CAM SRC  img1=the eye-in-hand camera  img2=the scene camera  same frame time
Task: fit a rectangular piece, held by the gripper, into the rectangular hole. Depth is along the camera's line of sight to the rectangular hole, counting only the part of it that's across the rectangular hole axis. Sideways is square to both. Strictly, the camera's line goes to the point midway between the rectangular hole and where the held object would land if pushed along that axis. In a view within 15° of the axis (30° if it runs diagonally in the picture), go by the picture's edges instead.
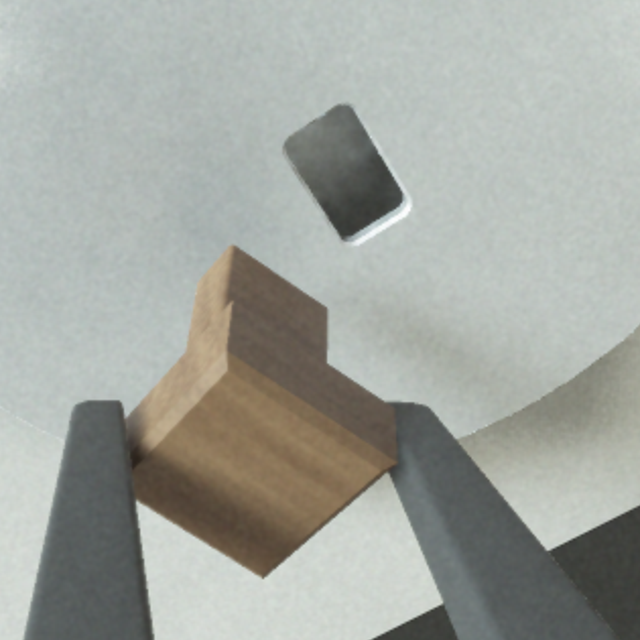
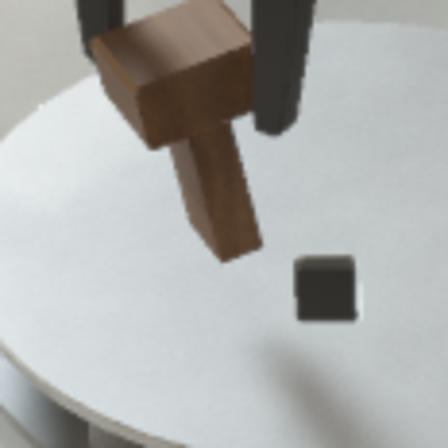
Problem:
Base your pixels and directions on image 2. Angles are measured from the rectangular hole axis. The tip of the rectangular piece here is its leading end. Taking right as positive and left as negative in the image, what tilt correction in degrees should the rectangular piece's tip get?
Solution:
-12°
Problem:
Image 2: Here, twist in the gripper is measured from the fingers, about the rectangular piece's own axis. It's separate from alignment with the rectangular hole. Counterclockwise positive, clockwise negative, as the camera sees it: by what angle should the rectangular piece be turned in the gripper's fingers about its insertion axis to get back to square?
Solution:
31°
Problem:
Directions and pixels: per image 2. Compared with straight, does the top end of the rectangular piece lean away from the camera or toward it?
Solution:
away
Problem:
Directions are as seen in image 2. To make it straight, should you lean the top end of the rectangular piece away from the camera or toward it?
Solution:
toward
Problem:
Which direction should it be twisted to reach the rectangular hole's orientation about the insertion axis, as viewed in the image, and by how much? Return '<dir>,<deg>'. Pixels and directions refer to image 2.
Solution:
clockwise,22
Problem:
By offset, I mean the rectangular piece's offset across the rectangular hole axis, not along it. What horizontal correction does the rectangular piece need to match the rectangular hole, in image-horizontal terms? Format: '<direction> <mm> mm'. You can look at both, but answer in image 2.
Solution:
right 14 mm
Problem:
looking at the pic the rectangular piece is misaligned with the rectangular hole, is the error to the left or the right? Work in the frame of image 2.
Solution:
to the left
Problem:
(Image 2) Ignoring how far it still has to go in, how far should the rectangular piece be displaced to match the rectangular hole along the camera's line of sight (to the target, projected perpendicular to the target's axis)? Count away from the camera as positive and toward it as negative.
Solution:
+2 mm
